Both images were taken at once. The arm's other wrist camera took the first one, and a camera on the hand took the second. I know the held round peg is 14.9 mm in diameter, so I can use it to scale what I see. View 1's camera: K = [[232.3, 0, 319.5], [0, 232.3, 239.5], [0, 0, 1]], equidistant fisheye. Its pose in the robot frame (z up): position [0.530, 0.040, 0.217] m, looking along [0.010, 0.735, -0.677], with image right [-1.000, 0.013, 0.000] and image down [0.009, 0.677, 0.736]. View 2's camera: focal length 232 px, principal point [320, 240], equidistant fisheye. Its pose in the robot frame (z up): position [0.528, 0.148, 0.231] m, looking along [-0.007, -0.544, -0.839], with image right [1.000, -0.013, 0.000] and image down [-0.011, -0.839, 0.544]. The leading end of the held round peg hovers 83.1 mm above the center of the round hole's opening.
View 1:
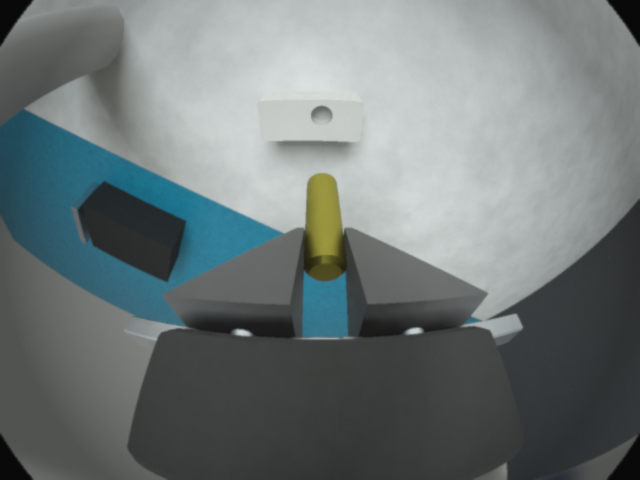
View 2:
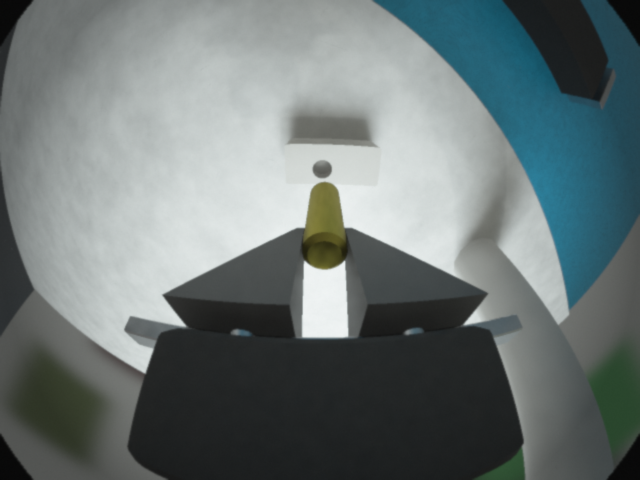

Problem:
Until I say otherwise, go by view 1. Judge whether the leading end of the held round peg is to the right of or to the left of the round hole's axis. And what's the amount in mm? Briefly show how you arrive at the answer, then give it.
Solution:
Tip at [321, 183], round hole at [321, 115]
Gap along the axis ≈ 83.1 mm
Pushed straight in, it lands at [321, 127]
Its miss has a component of 0.7 px left
Scale that way ≈ 1.28 px/mm
Offset = 0.7 / 1.28 = 0.5 mm
So: left, 0.5 mm
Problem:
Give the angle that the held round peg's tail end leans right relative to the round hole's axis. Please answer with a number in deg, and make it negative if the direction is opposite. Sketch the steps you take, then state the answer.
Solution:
Tip at [321, 183]
50 mm back along its center line: [325, 265]
If it were straight, that would be at [322, 265]
The difference has a component of 2.5 px right
At about 2.91 px/mm, that's 2.5 / 2.91 = 0.9 mm
Its tail end leans asin(0.9 / 50) = 1° that way, so its tip points left
So: 1
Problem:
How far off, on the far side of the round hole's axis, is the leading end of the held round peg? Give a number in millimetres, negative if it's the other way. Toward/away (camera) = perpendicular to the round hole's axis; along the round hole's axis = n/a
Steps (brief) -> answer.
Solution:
View 1: tip at [321, 183], round hole at [321, 115]
View 2: tip at [324, 194], round hole at [322, 169]
Let g be the gap along the axis, d the offset away from view 1's camera, and s the offset to the right in view 1
s ≈ -0.6 mm
In view 1 it looks 33.4 mm out along the axis: 0.29 g + 0.96 d + 0.01 s = 33.4
In view 2 it looks 12.8 mm out along the axis: 0.27 g - 0.96 d - 0.02 s = 12.8
Solving: g = 82.5 mm, d = 9.9 mm
So: 9.9
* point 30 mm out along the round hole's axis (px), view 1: [322, 128]
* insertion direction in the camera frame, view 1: [0.00, -0.74, 0.68]
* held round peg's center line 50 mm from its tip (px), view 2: [324, 250]
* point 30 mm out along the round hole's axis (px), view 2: [322, 180]
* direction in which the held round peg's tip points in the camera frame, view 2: [0.02, -0.54, 0.84]
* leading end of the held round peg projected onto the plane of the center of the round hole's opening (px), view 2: [322, 158]
